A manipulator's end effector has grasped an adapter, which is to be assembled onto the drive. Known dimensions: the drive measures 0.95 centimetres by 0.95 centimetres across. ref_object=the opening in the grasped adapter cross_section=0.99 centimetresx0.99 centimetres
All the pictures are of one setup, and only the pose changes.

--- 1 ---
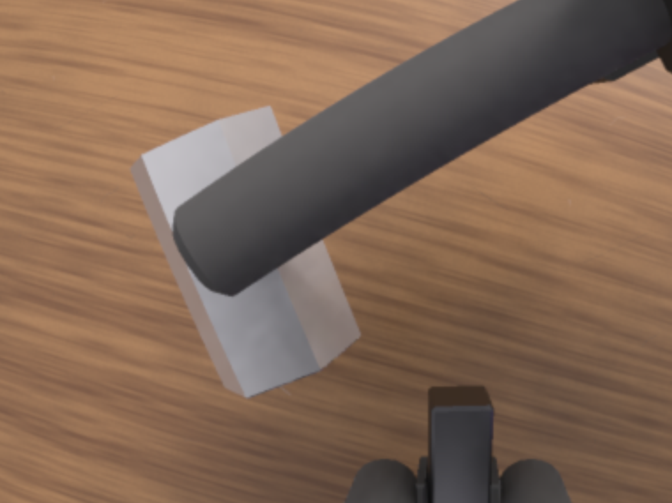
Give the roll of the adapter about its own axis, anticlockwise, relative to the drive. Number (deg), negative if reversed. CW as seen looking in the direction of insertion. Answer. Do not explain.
0
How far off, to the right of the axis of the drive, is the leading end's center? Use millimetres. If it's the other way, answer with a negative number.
-25
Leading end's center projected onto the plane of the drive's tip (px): (294, 399)

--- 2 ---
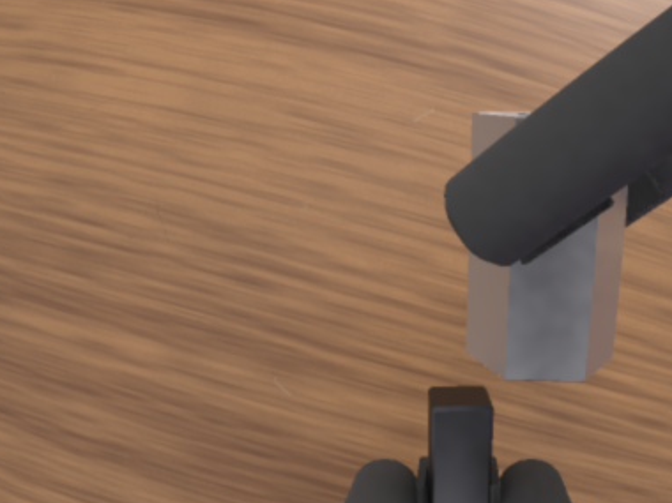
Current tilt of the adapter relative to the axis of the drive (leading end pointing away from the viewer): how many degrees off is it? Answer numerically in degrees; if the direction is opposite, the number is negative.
3
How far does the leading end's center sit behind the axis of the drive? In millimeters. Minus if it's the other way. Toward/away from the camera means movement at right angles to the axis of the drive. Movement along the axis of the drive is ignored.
2
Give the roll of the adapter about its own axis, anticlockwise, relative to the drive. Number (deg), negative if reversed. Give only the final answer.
-8
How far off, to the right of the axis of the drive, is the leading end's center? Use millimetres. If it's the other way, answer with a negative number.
12
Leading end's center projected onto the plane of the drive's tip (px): (537, 393)

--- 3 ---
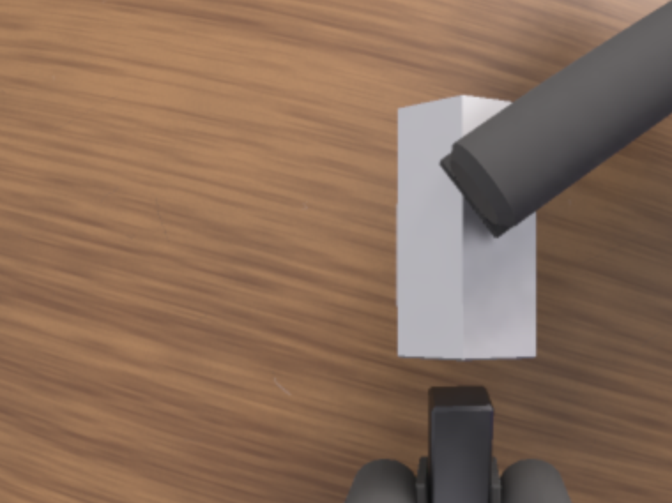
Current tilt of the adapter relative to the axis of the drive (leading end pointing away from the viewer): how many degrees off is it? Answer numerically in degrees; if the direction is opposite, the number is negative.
-15
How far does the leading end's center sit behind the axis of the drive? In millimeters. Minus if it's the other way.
-1
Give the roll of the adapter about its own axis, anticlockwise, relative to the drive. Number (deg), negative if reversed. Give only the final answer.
19
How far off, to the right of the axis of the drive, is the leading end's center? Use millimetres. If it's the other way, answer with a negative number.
1
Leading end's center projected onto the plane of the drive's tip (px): (468, 398)

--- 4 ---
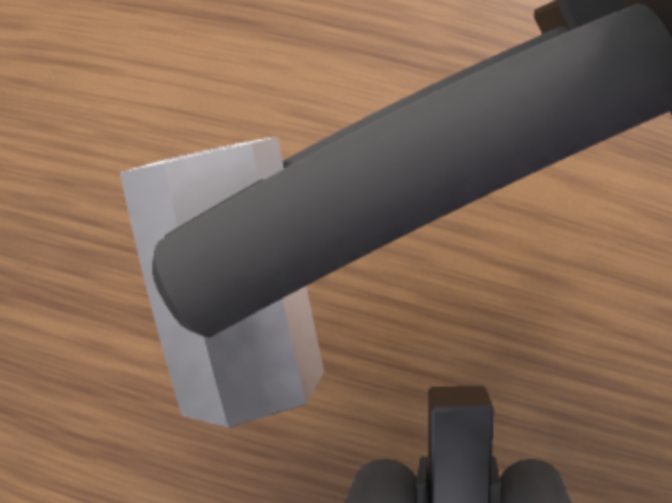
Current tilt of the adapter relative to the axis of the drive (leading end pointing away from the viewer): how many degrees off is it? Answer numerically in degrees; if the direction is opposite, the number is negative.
1
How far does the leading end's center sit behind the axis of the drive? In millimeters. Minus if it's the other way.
-1
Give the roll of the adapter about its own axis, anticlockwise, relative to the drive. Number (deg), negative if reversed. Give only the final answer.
21
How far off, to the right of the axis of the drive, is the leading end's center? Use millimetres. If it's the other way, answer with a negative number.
-31
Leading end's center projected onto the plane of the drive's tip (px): (255, 406)

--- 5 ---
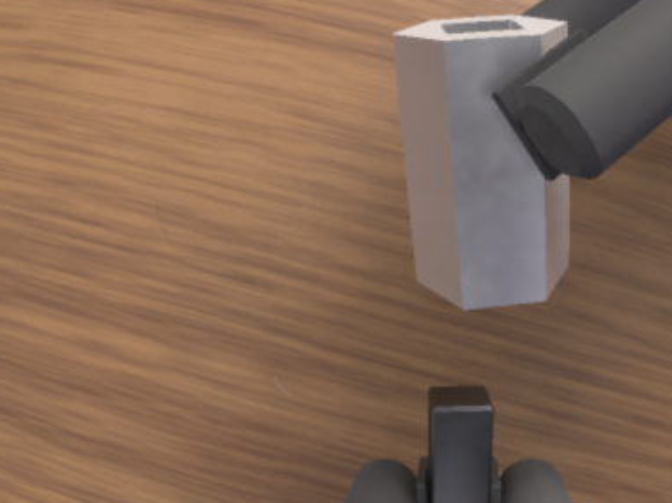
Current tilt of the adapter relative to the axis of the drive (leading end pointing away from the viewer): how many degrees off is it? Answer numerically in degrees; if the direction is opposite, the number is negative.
15
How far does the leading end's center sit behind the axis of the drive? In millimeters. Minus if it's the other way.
1
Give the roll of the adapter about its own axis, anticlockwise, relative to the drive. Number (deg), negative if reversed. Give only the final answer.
0
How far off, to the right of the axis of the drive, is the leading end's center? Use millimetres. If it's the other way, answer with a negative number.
5
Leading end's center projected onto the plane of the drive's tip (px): (490, 393)

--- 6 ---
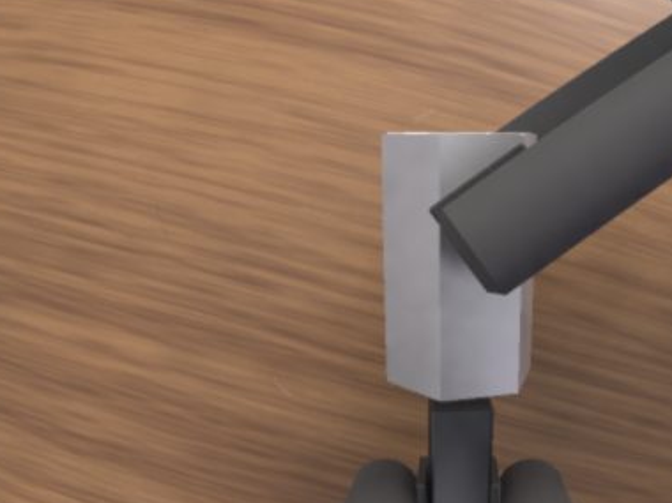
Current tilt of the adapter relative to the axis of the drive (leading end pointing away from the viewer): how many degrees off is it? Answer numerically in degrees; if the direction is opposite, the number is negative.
0
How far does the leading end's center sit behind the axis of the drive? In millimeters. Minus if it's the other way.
0
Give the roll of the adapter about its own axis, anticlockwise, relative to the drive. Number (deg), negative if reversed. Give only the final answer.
10
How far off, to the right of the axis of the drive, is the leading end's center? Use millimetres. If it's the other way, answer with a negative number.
0
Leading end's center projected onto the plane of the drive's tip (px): (460, 395)

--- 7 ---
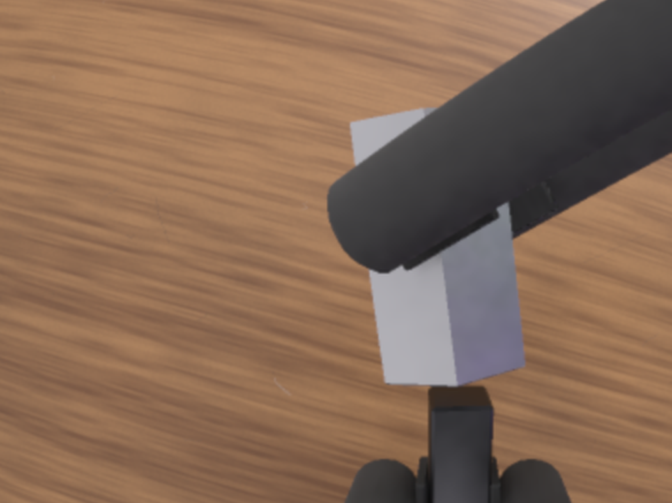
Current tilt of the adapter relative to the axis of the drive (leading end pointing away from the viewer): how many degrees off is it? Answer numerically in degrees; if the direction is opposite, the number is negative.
-5
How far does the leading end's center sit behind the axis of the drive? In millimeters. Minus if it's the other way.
-3
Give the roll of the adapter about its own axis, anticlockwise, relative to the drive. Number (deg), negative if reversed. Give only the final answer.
-33
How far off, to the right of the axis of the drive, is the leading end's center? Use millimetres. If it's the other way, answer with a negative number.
-1
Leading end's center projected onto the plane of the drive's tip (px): (453, 404)

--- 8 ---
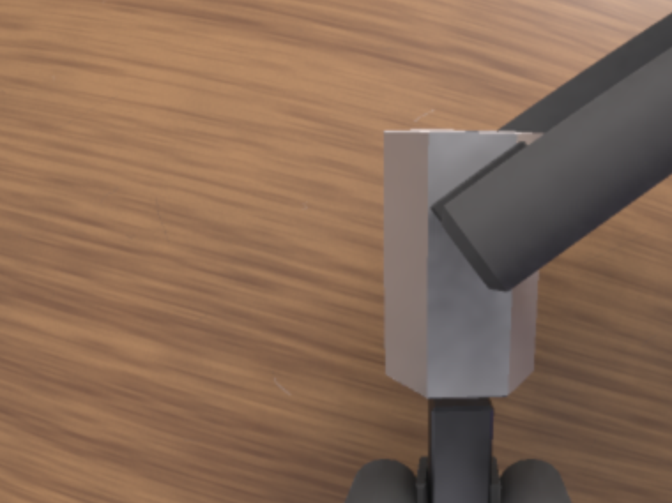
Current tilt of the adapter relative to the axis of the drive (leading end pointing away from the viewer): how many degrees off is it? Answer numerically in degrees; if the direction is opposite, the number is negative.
0
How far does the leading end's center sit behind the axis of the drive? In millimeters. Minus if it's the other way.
0
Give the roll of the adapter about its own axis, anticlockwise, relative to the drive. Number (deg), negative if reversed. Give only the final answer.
0
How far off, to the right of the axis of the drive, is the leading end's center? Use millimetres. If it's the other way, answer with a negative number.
0
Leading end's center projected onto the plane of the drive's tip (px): (459, 395)
